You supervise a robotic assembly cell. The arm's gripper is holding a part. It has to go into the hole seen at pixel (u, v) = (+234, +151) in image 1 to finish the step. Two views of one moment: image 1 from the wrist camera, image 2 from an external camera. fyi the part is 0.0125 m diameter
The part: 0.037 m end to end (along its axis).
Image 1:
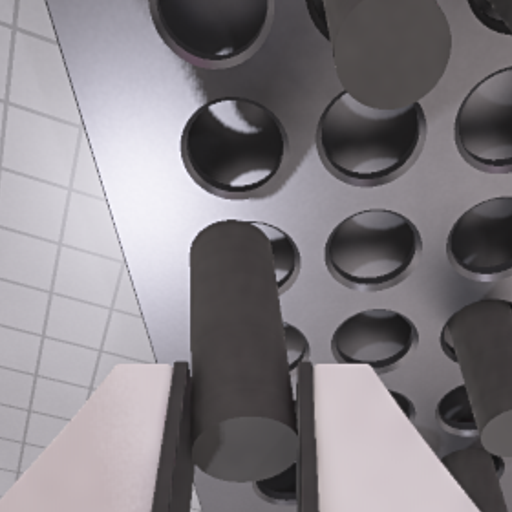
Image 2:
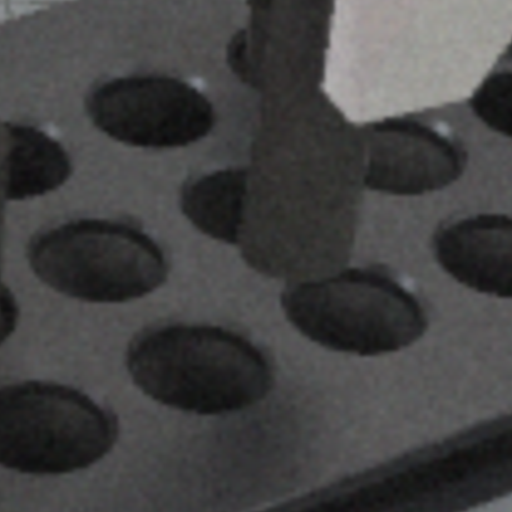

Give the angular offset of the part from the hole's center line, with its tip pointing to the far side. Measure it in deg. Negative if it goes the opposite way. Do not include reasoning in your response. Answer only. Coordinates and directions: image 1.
-3
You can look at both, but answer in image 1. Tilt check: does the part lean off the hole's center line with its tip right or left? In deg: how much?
Left, 5 degrees
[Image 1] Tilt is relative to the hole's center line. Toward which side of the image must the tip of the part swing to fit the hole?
Right
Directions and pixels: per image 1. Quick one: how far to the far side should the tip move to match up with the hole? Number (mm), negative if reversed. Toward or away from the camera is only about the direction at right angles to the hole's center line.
-9.7
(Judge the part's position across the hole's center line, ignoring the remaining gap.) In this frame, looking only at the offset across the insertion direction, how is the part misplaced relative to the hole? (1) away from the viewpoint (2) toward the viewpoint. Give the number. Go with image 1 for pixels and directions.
1
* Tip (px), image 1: (231, 254)
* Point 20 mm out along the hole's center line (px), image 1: (229, 217)
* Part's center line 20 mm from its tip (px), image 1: (238, 347)
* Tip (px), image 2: (294, 251)
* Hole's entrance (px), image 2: (201, 362)
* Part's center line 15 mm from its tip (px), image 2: (312, 139)
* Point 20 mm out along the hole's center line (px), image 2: (219, 230)
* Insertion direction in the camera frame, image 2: [0.03, 0.74, 0.67]
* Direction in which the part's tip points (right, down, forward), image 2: [0.00, 0.81, 0.59]
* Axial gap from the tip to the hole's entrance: 14.2 mm
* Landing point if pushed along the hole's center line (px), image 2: (279, 343)
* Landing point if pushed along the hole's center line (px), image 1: (234, 206)
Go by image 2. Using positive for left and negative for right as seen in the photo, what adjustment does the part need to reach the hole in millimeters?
+8.4 mm
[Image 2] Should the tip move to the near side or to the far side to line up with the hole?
Near side
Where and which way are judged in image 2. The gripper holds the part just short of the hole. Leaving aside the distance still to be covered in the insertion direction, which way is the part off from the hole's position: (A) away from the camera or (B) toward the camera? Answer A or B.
A
